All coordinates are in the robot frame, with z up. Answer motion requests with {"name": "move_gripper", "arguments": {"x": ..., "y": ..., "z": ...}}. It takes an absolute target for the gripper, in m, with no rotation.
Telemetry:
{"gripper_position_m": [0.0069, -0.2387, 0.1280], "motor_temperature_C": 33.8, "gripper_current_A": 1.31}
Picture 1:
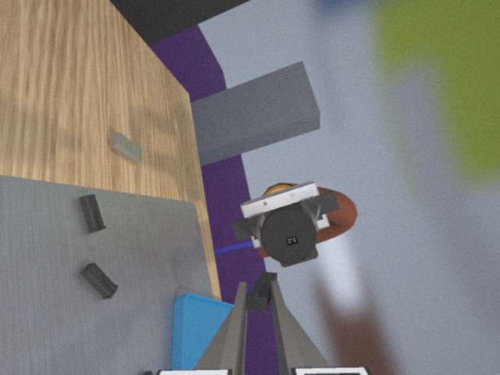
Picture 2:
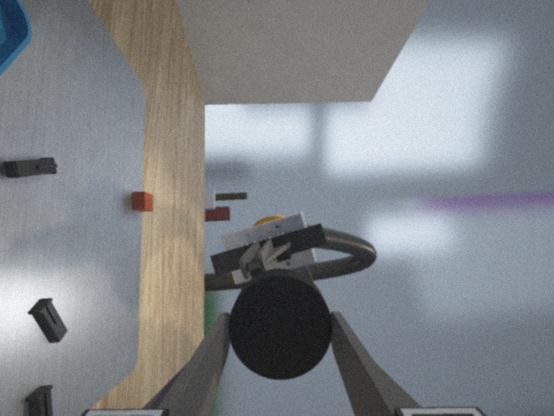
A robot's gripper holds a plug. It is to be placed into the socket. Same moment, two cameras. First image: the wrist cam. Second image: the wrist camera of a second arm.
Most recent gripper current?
1.31 A

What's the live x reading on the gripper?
0.0069
